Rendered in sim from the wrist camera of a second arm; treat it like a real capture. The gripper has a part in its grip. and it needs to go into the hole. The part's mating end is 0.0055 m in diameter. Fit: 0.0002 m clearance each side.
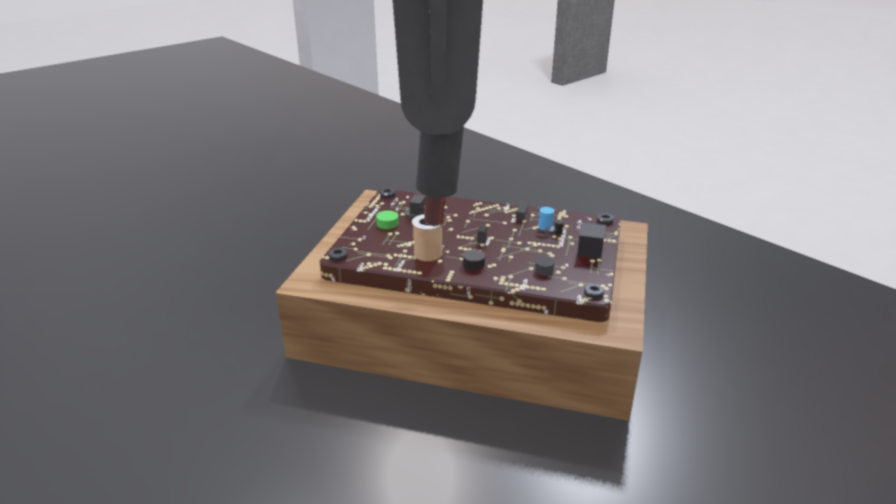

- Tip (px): (433, 223)
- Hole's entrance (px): (427, 221)
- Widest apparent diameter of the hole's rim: 18 px
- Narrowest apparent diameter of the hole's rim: 9 px
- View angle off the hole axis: 62.1°
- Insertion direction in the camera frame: [0.00, 0.86, 0.51]
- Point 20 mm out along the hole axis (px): (426, 163)
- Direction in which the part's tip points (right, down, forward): [-0.09, 0.84, 0.53]
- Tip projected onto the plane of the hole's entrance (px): (433, 264)
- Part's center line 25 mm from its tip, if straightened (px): (432, 138)
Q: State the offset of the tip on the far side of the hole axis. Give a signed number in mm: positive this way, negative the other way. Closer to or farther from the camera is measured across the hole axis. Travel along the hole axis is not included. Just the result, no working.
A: -26
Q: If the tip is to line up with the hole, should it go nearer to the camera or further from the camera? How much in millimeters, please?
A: Further, 26 mm
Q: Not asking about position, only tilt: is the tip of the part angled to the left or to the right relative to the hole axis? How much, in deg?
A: Left, 5.3°
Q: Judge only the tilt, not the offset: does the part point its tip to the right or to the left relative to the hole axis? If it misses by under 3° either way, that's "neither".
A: Left
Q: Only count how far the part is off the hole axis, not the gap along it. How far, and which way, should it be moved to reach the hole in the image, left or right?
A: 2 mm left
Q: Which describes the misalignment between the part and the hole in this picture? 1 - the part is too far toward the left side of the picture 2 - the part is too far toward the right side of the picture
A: 2
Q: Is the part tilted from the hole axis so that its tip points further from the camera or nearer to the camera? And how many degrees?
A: Further, 1.9°
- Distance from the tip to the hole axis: 26 mm
